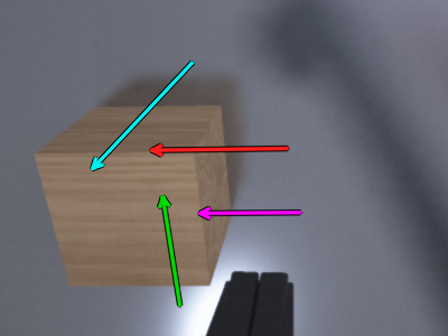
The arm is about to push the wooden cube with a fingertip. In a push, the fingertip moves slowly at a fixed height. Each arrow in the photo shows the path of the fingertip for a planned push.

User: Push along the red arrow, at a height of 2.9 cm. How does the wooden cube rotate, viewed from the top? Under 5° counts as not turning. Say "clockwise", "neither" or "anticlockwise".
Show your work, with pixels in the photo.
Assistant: The push goes from [287, 148] to [152, 150].
In the photo, it goes mostly left.
The center of mass is at [149, 190]. Projected to the push's height, it's at [145, 195].
The push's line passes above the center of mass.
Pushing left, above the center of mass, turns it counterclockwise.
Answer: anticlockwise
